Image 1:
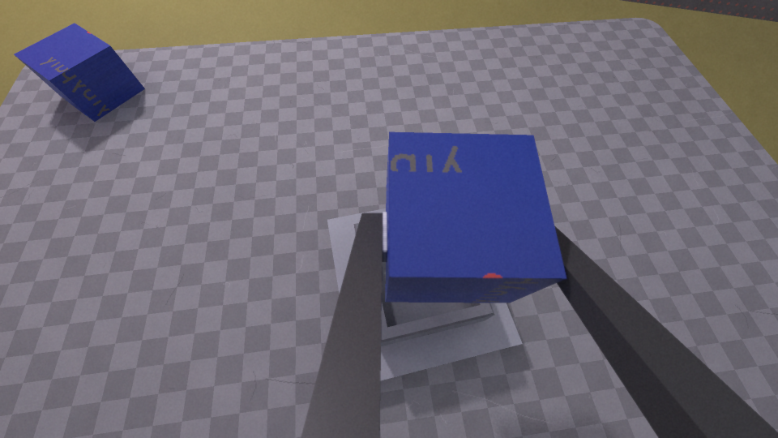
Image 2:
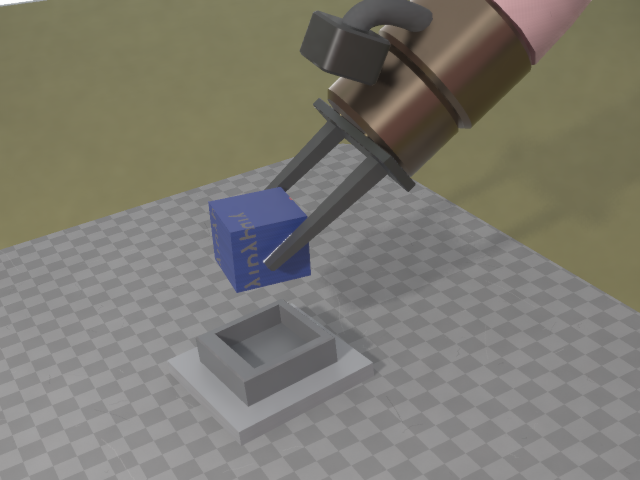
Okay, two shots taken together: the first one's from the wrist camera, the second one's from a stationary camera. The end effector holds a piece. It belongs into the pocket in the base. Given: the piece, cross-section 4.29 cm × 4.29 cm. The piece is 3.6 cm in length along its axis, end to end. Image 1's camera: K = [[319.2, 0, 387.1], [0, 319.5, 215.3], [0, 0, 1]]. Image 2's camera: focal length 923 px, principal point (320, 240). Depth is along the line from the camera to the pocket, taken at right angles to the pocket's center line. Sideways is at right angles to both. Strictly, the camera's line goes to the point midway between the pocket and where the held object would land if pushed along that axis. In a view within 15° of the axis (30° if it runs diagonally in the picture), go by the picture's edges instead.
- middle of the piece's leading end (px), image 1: (443, 243)
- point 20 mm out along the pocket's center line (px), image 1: (426, 256)
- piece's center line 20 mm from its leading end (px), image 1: (455, 222)
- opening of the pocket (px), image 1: (421, 270)

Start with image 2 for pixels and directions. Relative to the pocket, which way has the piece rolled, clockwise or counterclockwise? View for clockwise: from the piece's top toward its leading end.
clockwise

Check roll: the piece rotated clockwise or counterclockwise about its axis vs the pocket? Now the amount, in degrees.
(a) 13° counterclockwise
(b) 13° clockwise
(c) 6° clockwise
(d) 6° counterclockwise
b
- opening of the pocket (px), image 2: (267, 334)

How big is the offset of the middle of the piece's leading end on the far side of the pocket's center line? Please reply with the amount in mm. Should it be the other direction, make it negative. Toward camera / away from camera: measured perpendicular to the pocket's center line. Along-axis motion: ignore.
3.9

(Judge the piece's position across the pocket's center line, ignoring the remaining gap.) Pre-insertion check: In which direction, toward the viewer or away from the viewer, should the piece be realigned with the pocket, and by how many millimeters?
Toward the viewer, 3.9 mm
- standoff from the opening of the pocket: 43.5 mm

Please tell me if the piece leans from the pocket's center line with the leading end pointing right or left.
left

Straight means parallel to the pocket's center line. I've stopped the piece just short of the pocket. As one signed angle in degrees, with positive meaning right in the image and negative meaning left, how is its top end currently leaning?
3°
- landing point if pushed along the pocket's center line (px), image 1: (428, 277)
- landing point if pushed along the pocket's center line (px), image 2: (271, 330)
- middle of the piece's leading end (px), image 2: (261, 267)
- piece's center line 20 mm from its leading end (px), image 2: (259, 235)

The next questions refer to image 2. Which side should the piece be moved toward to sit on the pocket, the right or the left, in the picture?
left

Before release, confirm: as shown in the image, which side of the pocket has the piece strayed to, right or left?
Right
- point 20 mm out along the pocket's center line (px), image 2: (262, 306)
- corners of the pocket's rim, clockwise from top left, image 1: (367, 238), (450, 221), (480, 304), (387, 327)
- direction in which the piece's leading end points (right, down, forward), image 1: [-0.03, 0.41, 0.91]

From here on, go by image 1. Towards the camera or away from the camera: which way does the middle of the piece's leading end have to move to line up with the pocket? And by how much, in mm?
2.1 mm away

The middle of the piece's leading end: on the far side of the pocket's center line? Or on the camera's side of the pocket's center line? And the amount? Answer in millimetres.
2.1 mm to the camera's side
